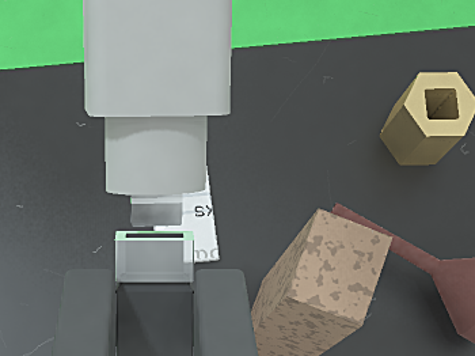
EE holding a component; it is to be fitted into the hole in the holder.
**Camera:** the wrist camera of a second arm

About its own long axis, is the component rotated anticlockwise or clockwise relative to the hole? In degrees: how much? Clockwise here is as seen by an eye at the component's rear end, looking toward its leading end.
7 degrees anticlockwise
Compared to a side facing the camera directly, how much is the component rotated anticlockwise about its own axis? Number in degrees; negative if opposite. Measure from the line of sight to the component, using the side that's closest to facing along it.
+8
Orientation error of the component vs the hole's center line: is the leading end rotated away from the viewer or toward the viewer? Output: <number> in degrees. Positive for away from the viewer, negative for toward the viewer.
0
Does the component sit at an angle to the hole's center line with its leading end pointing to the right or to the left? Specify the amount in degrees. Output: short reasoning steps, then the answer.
Leading end at (156, 224)
30 mm back along its center line: (156, 20)
If it were straight, that would be at (156, 20)
The difference has a component of 0.0 px to the right
At about 6.94 px/mm, that's 0.0 / 6.94 = 0.0 mm
Its rear end leans asin(0.0 / 30) = 0° that way
Answer: 0 degrees
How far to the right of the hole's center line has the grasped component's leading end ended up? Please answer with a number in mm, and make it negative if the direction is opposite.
+0.2
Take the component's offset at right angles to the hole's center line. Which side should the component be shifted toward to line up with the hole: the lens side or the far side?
the lens side
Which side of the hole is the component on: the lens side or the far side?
the far side
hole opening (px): (154, 235)
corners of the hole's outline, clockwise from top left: (125, 233), (183, 233), (184, 237), (125, 237)
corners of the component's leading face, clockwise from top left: (130, 224), (180, 222), (182, 225), (131, 227)
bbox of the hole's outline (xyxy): [125, 233, 184, 237]
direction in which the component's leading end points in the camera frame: [0.00, 0.95, 0.32]
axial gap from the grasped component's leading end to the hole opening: 1.3 mm
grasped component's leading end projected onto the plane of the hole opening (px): (156, 233)
